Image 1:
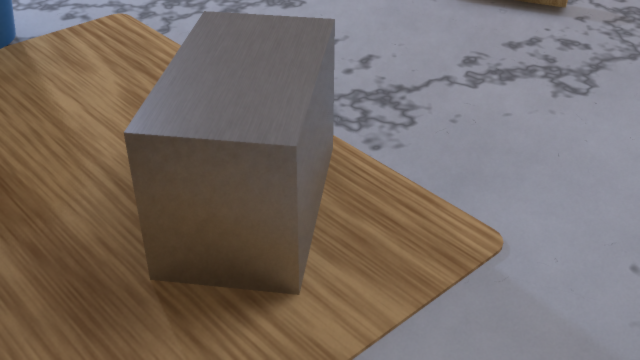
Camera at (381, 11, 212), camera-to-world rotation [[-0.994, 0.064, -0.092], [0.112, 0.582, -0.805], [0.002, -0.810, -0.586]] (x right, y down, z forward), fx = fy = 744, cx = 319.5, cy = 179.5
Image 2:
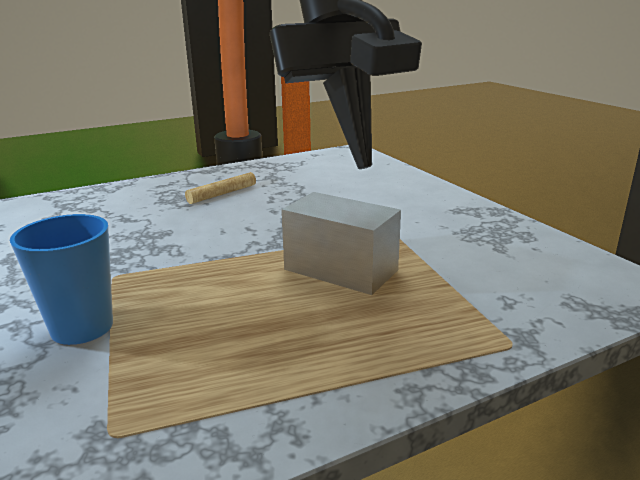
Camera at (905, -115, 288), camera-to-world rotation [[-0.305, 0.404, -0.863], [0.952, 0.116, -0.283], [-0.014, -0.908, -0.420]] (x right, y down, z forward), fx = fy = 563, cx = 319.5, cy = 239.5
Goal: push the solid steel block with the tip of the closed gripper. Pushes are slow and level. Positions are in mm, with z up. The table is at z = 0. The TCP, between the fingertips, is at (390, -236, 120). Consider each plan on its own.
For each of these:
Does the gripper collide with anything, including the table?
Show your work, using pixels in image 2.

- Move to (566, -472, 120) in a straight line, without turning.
Path of the gripper's tip: (365, 168) to (35, 208)
Height above the table: 120 mm to 120 mm
Nothing is in the way.
Answer: No.

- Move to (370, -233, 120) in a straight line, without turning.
Path of the gripper's tip: (365, 168) to (372, 162)
Height above the table: 120 mm to 120 mm
Nothing is in the way.
Answer: No.
